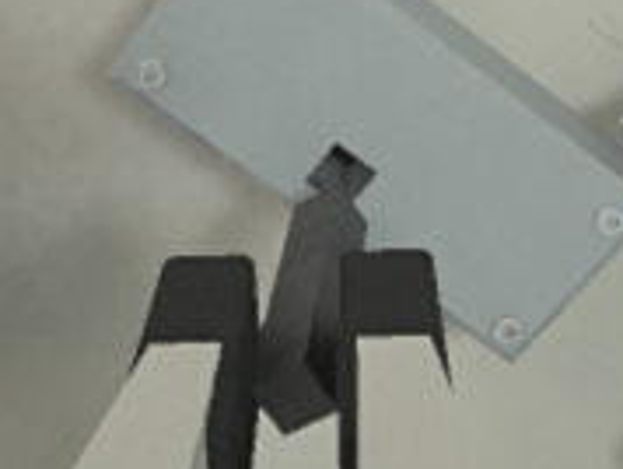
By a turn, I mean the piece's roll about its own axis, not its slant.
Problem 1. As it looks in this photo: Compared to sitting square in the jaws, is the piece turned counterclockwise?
yes
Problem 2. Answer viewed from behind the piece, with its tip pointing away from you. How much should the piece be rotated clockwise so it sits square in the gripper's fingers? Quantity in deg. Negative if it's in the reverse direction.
30
